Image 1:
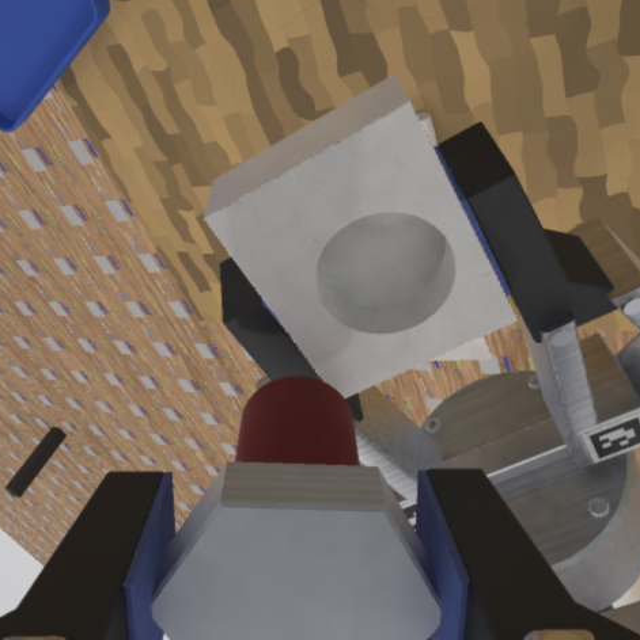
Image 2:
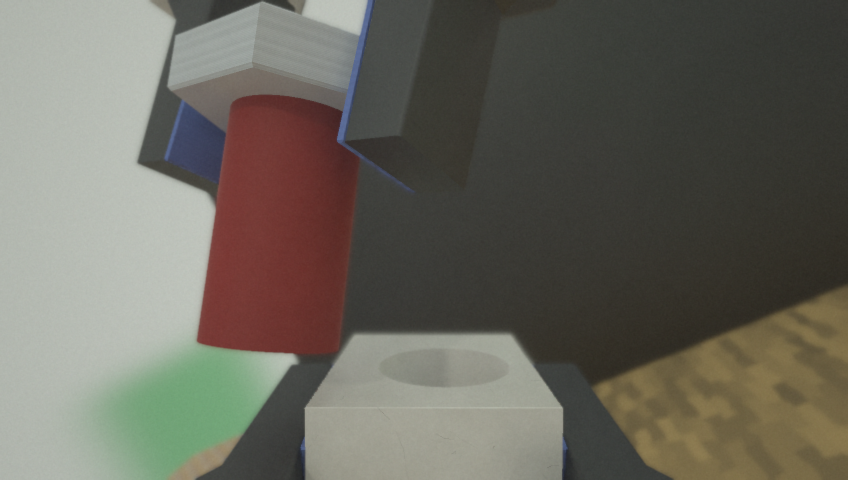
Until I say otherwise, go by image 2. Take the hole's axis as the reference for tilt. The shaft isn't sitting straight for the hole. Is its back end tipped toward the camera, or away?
Away

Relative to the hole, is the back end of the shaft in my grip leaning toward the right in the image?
Yes

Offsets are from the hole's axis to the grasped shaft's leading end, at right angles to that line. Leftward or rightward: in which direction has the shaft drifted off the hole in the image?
Leftward

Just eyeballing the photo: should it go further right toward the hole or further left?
It should go further right.

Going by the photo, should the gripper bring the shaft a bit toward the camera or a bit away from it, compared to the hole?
A bit away from the camera, 12.5 mm.

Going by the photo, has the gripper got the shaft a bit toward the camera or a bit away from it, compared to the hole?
A bit toward the camera, 12.5 mm.
